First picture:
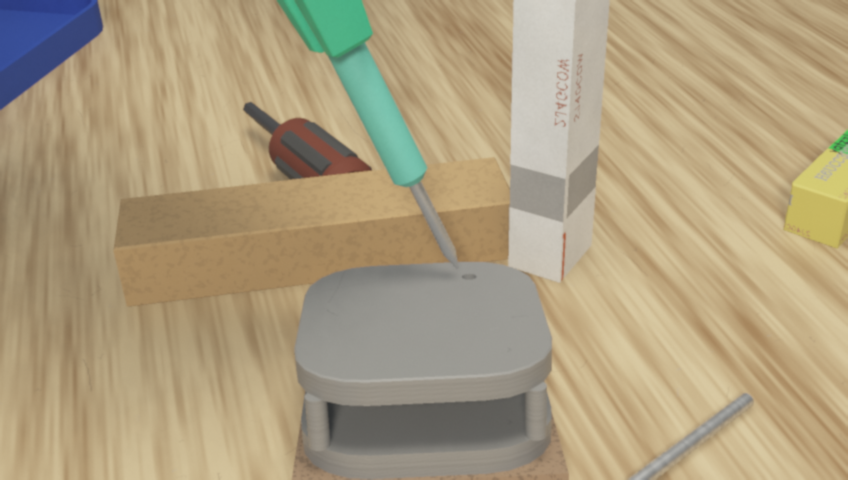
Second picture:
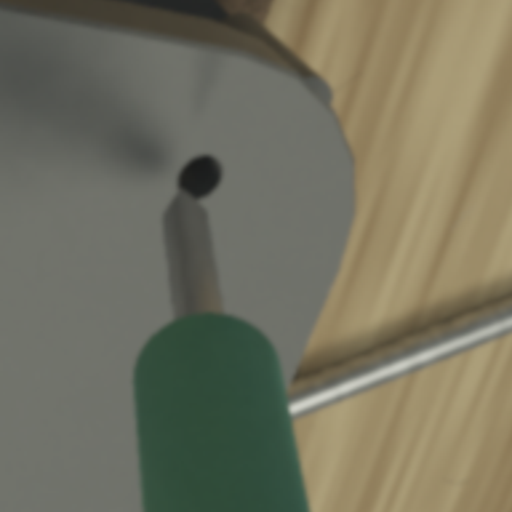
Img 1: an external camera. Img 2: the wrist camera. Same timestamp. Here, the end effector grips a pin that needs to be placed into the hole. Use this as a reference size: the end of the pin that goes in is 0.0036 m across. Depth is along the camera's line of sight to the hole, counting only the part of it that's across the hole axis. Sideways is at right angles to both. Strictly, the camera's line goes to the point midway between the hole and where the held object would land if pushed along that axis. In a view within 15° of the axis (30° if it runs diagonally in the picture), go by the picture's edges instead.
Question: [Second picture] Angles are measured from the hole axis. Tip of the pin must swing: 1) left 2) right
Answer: 1
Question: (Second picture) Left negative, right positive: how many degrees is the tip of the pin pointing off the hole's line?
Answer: 14°
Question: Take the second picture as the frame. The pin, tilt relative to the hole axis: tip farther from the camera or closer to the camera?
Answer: farther
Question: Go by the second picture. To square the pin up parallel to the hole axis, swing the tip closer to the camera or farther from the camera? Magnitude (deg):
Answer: 19 degrees closer
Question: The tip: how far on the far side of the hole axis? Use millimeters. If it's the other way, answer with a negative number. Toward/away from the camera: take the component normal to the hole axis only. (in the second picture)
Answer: -2.5
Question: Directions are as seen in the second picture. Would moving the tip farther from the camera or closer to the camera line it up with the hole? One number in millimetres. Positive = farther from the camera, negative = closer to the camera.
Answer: +2.5
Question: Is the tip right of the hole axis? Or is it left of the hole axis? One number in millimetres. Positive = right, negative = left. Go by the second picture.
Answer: -1.8
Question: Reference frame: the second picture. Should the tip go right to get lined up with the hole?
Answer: yes
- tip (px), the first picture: [457, 268]
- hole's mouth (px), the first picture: [469, 276]
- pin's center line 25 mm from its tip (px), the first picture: [418, 191]
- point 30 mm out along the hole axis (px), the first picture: [466, 172]
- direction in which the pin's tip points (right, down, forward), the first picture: [0.42, 0.82, 0.38]
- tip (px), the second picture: [181, 191]
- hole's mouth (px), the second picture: [199, 177]
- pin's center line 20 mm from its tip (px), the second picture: [197, 309]
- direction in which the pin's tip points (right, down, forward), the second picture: [-0.03, -0.36, 0.93]
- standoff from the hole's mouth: 2.7 mm
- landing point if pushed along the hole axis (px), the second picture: [166, 175]
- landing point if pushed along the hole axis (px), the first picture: [457, 277]
